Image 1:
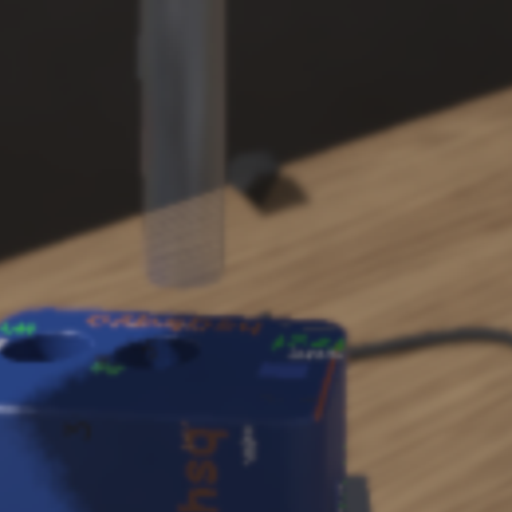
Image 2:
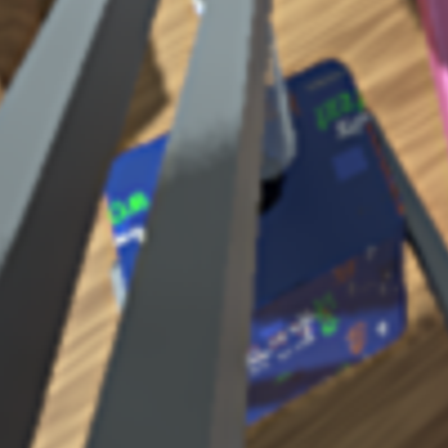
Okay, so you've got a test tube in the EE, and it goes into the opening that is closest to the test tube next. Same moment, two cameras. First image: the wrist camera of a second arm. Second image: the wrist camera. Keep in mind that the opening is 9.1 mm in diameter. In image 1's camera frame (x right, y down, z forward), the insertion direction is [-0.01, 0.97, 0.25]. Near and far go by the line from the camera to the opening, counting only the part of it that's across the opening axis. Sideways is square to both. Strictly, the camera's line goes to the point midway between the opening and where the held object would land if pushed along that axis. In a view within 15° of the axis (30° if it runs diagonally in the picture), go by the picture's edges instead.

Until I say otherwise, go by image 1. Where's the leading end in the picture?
(185, 278)
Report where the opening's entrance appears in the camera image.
(157, 350)
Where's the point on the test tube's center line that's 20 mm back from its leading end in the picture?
(183, 88)
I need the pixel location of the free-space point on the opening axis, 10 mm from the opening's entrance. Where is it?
(153, 262)
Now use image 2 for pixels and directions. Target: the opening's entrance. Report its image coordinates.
(254, 181)
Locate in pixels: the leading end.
(267, 150)
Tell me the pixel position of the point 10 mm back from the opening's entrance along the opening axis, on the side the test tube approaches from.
(246, 159)
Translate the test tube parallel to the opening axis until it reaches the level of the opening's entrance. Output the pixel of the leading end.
(272, 168)
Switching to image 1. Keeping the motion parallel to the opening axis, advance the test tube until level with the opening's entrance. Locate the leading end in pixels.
(187, 350)
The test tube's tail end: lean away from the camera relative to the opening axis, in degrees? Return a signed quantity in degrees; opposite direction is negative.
1
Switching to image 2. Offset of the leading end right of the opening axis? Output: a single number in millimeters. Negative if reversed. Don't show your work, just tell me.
3
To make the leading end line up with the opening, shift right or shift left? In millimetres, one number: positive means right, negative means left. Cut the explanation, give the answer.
-3
